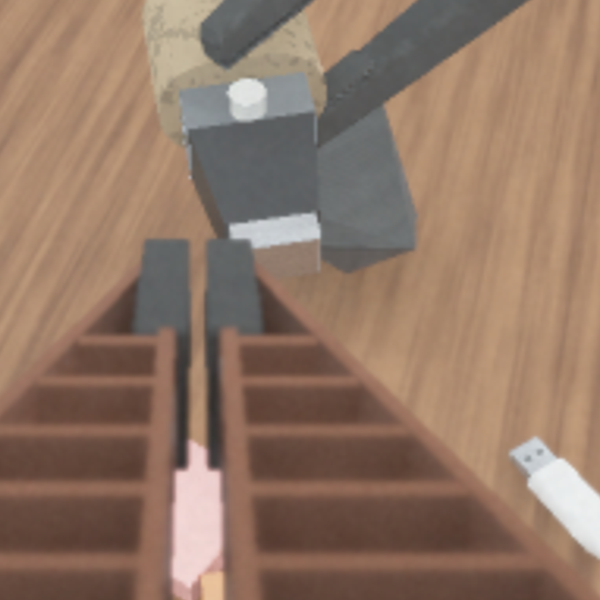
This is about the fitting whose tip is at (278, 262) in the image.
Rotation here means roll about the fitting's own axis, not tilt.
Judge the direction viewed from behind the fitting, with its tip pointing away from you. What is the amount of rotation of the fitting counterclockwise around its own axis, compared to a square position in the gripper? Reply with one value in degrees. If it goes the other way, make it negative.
12
